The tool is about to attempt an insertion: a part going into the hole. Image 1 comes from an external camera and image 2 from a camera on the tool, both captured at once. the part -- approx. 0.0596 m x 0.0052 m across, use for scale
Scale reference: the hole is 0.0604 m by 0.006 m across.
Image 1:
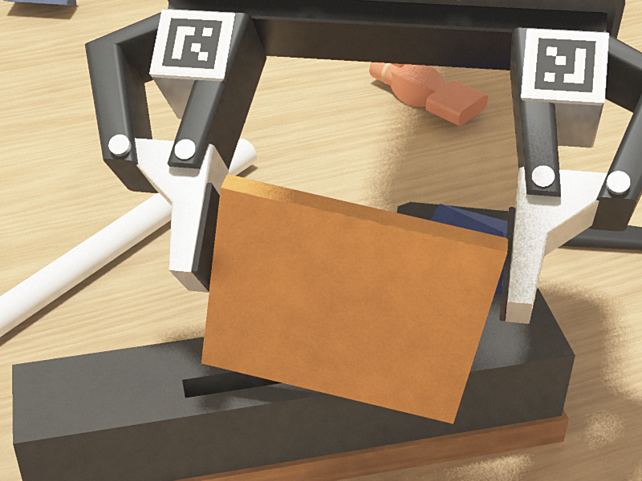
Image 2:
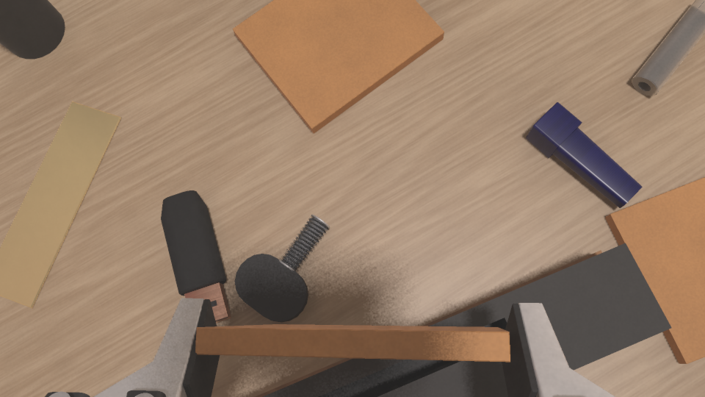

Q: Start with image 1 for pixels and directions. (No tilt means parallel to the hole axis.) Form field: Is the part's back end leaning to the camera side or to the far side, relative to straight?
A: The back end leans 2° to the far side.
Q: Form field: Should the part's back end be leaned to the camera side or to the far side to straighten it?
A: The back end should be leaned 2° to the camera side.
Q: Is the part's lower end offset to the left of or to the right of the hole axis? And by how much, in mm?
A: Right, 4.8 mm
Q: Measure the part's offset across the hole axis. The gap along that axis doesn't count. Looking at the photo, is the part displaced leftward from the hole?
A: No
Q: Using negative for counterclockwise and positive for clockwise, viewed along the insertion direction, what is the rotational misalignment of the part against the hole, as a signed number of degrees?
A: +23°
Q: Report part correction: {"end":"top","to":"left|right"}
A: {"end":"top","to":"left"}
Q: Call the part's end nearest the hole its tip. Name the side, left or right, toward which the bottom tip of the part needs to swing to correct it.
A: right
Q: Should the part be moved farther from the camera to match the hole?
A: Yes
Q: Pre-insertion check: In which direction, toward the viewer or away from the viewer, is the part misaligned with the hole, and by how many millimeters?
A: Toward the viewer, 10.2 mm
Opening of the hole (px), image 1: (308, 369)
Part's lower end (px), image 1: (328, 386)
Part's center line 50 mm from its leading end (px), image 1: (364, 214)
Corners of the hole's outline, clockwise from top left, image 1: (182, 379), (424, 343), (431, 360), (185, 398)
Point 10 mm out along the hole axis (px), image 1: (308, 340)
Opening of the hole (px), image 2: (407, 371)
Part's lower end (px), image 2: (383, 335)
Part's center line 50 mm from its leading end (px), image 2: (345, 343)
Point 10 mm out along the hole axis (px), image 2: (408, 372)
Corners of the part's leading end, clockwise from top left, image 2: (276, 324), (497, 327), (498, 347), (275, 343)
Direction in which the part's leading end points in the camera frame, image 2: [0.19, 0.19, 0.96]
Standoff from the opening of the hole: 5.4 mm
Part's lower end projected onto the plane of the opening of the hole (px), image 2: (383, 336)
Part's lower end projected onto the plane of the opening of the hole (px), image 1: (327, 401)
